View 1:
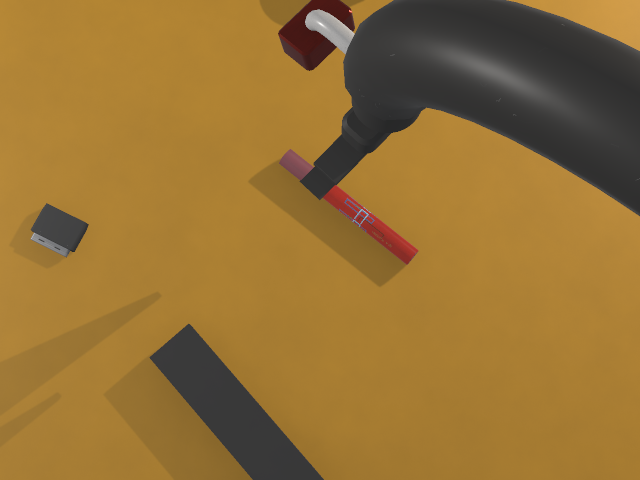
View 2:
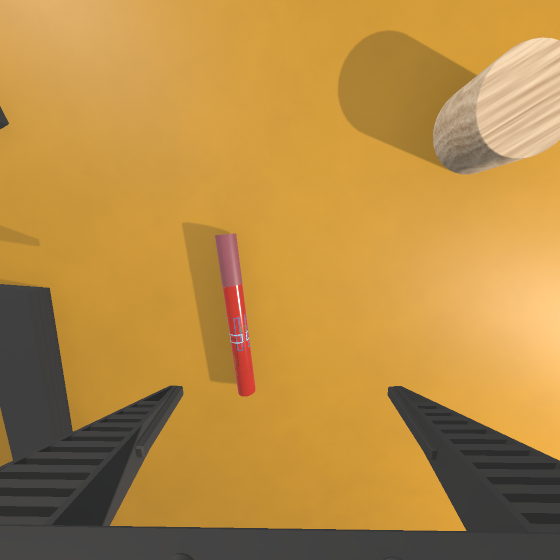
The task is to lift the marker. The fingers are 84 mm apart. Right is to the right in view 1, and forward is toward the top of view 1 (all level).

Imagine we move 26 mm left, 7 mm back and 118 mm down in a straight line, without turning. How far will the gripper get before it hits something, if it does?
About 105 mm
